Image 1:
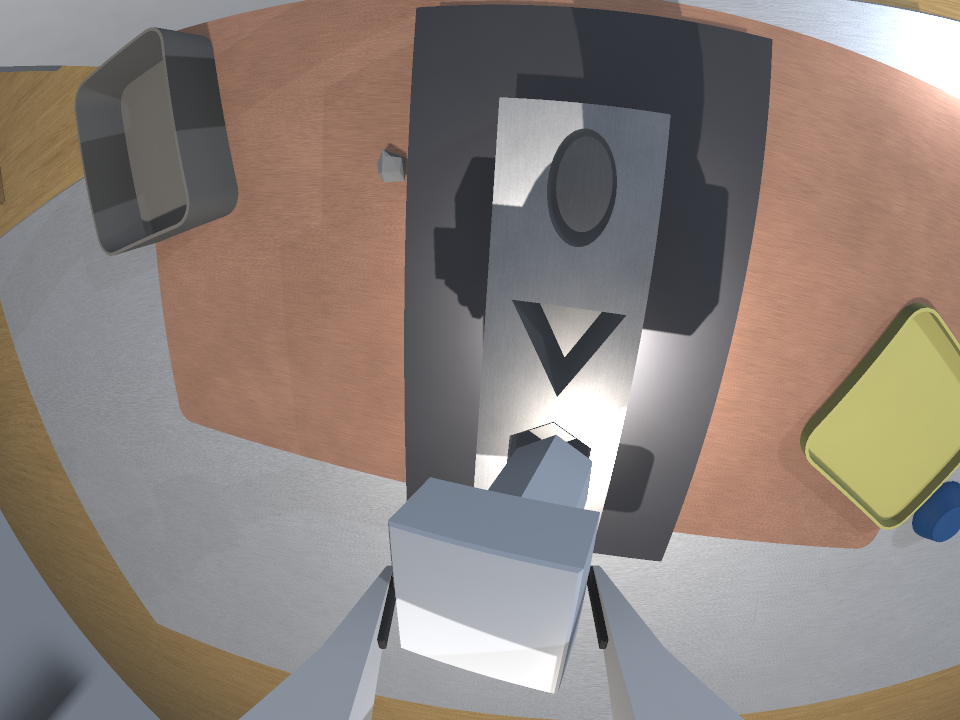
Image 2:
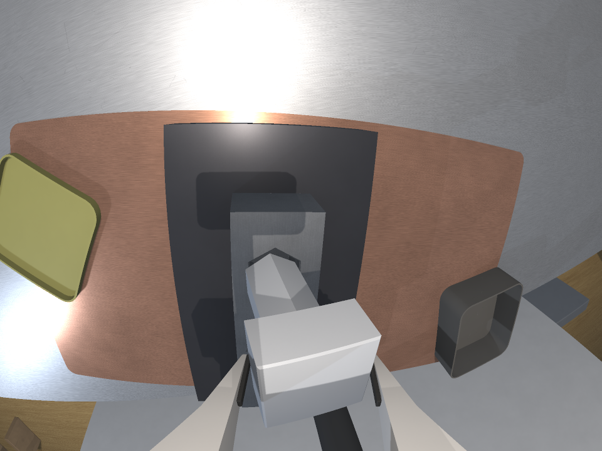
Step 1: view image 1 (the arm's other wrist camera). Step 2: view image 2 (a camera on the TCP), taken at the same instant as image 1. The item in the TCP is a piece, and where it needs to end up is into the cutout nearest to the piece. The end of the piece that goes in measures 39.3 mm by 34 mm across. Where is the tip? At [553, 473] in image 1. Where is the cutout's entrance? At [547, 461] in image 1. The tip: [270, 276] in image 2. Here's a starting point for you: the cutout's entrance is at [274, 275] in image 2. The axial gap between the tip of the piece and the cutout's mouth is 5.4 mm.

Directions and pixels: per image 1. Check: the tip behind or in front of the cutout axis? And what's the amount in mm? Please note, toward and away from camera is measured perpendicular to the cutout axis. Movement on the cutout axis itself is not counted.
Behind, 2 mm
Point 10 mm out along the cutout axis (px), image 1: [544, 474]
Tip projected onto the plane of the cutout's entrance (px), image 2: [269, 272]
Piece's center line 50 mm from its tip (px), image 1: [521, 535]
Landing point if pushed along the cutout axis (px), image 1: [554, 466]
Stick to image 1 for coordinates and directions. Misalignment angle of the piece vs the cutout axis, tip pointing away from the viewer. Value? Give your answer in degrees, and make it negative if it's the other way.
6
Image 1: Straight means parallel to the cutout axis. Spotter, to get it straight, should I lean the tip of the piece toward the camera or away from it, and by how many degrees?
Toward the camera, 6°
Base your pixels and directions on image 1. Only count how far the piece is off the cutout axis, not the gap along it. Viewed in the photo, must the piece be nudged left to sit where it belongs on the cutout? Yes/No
Yes
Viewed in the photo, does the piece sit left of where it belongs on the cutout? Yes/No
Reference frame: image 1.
No
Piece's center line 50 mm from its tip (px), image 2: [291, 326]
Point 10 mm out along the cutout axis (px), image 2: [276, 282]
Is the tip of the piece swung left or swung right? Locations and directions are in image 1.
It's swung right.
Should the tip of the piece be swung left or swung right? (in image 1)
It should be swung left.
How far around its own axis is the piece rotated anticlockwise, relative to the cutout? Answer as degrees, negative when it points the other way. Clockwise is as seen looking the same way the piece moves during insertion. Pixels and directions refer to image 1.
4
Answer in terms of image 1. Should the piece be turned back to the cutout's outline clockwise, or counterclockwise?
clockwise
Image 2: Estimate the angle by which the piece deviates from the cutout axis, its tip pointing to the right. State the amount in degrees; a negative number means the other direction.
-7
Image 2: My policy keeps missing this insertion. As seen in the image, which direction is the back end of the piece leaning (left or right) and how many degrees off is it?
Right, 7 degrees
